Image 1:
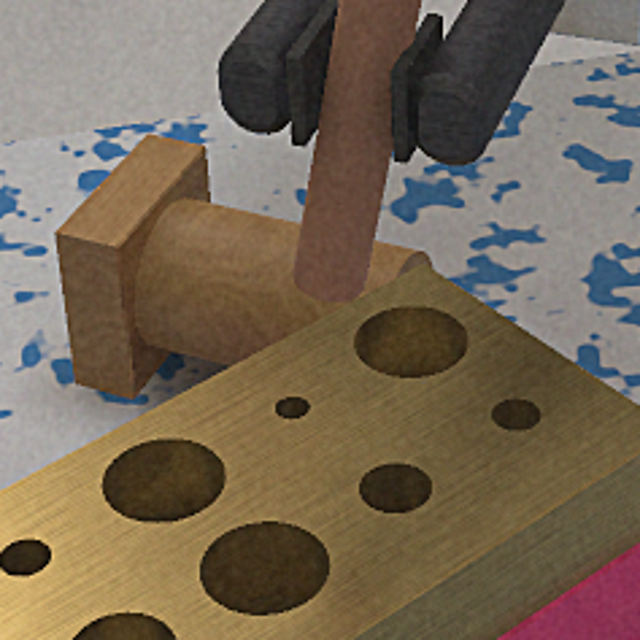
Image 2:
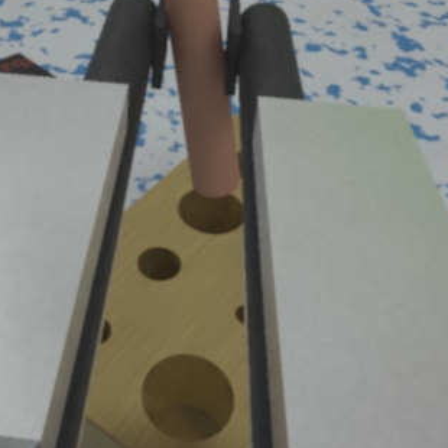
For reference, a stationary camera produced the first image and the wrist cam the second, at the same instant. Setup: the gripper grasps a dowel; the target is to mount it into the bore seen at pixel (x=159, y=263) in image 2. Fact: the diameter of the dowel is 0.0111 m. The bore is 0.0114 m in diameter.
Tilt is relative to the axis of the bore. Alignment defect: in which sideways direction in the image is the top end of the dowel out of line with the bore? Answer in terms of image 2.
Left
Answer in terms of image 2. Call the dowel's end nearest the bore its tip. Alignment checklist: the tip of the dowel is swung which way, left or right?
right
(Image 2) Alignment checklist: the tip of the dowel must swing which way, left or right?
left
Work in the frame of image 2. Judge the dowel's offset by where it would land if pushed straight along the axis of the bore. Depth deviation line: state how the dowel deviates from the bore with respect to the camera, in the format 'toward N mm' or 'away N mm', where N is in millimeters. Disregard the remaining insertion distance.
toward 7 mm
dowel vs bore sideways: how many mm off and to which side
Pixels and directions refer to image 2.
12 mm, right
